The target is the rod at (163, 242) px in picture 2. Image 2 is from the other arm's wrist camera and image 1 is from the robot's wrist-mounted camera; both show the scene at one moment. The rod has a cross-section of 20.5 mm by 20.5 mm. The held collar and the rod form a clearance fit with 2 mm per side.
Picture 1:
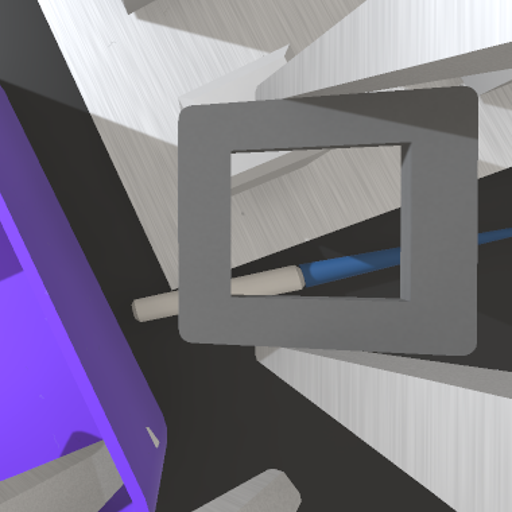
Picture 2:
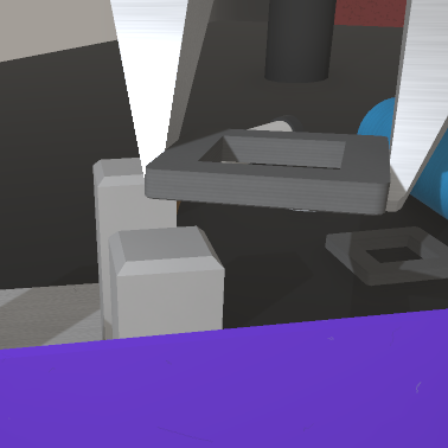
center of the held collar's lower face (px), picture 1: [310, 223]
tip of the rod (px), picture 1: [256, 117]
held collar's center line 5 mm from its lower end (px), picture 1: [317, 223]
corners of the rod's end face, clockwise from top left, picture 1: [192, 99], [284, 56], [326, 137], [230, 176]
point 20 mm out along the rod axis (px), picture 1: [265, 99]
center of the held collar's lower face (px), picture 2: [273, 178]
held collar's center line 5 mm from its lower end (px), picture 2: [275, 152]
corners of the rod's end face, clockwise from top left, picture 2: [118, 230], [196, 225], [212, 255], [125, 261]
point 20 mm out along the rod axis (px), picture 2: [162, 140]
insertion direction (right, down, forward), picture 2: [0.03, 0.86, 0.50]
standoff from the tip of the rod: 12.0 mm
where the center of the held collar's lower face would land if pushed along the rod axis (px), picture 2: [268, 238]
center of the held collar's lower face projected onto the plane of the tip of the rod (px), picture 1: [301, 223]
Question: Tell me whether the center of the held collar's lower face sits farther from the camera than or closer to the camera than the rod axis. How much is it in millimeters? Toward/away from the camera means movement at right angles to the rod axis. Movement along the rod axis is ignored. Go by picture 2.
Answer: farther, 3.4 mm
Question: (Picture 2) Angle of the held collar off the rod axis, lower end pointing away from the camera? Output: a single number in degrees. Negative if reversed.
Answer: -3
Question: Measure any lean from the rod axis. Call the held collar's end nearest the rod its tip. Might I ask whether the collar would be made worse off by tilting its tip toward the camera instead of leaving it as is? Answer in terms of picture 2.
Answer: Yes
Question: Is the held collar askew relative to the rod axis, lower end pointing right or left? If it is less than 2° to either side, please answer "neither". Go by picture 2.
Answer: neither
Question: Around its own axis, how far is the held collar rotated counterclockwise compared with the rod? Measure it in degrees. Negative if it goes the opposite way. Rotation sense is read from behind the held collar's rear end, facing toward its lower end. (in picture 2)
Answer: -23
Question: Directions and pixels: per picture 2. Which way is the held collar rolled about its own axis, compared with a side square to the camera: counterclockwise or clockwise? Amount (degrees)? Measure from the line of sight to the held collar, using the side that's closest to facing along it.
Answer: clockwise, 6°
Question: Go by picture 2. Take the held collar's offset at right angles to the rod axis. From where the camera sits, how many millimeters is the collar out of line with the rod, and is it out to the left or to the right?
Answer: 20.8 mm, to the right
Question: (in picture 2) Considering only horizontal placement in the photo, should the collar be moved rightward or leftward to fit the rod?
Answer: It should be moved leftward.
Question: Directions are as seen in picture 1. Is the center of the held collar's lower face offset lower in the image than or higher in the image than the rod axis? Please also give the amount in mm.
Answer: lower, 19.8 mm
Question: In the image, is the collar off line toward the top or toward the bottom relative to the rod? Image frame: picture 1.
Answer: Toward the bottom
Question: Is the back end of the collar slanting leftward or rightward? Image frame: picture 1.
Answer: It slants rightward.
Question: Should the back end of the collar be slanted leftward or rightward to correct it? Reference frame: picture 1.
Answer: It should be slanted leftward.
